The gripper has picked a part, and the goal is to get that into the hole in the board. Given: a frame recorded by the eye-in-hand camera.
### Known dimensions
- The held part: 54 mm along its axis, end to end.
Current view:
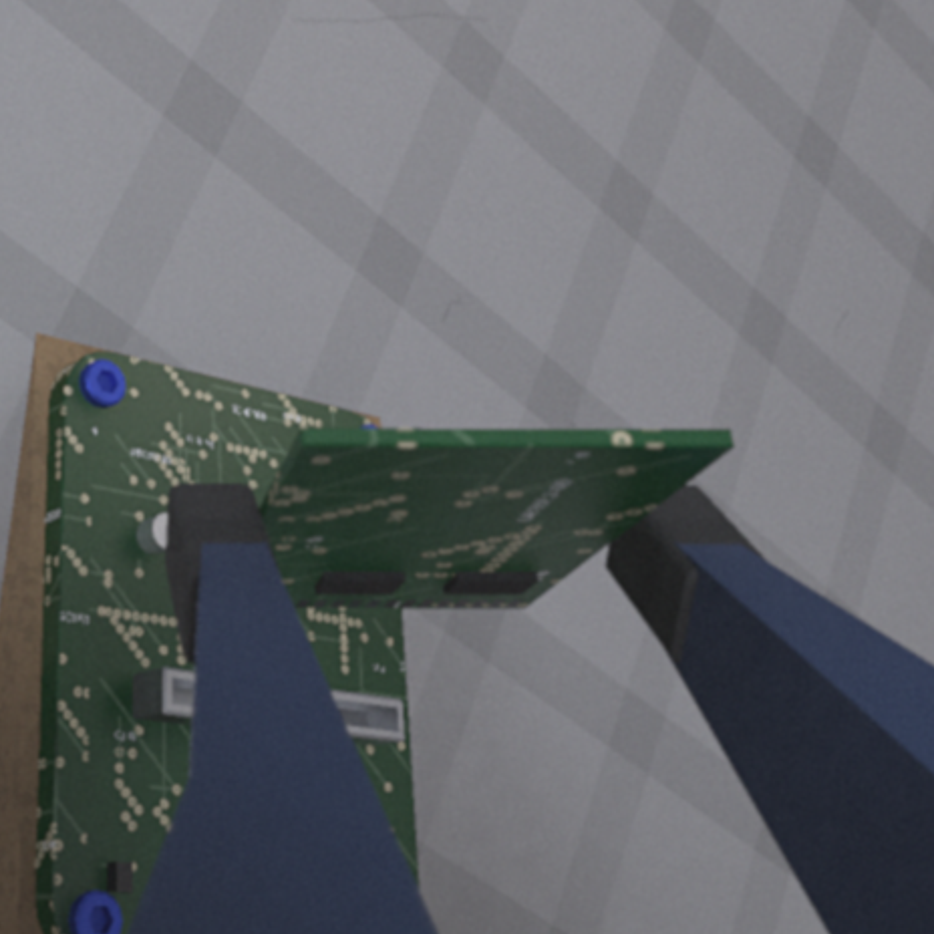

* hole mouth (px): (290,705)
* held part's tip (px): (369,601)
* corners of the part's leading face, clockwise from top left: (214,594), (522,595), (524,609), (215,608)
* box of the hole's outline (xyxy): [172, 677, 399, 732]
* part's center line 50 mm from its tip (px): (504,452)
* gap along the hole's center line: 0.0255 m
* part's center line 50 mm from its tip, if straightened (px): (762,509)
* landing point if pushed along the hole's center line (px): (233,633)
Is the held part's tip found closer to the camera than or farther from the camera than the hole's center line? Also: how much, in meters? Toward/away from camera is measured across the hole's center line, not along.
closer, 0.0066 m
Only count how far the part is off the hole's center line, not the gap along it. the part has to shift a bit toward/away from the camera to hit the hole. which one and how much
away, 6.6 mm
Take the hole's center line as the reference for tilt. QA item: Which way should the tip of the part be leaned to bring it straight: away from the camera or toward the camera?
The tip should be leaned 27.8° toward the camera.
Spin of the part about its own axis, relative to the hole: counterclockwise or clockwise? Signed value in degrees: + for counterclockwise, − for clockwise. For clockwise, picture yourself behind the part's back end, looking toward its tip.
+1.3
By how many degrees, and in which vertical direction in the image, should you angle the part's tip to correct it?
9.9° up
